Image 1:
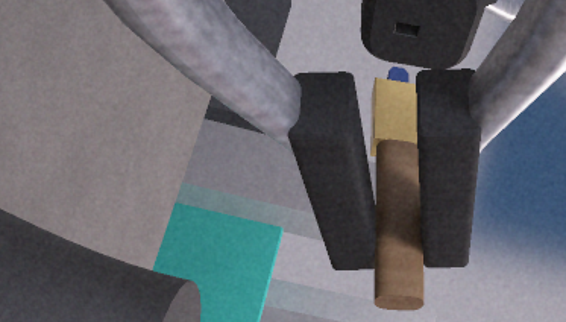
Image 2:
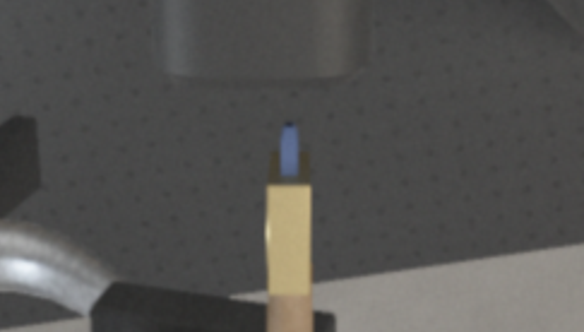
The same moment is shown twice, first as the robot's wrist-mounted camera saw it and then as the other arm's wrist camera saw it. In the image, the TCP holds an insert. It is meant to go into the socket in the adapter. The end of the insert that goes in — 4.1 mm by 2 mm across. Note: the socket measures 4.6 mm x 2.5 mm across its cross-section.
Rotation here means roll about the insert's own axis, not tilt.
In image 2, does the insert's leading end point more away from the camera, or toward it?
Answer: Toward
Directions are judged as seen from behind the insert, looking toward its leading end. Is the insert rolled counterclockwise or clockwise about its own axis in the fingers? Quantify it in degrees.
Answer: Clockwise, 14°
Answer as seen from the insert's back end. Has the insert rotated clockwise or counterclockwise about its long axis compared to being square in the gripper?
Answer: Clockwise
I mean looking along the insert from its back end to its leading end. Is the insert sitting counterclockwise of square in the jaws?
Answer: No
